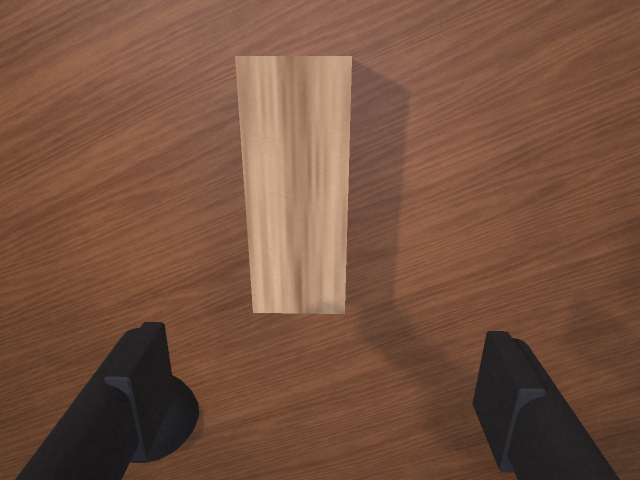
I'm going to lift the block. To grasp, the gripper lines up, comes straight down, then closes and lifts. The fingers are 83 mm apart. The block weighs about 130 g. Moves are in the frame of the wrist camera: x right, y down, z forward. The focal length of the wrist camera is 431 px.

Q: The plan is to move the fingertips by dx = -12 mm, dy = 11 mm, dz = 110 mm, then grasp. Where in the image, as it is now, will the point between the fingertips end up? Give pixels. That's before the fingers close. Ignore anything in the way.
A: [299, 325]

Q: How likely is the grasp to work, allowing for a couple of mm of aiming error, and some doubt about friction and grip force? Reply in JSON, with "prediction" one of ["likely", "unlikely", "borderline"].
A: {"prediction": "unlikely"}
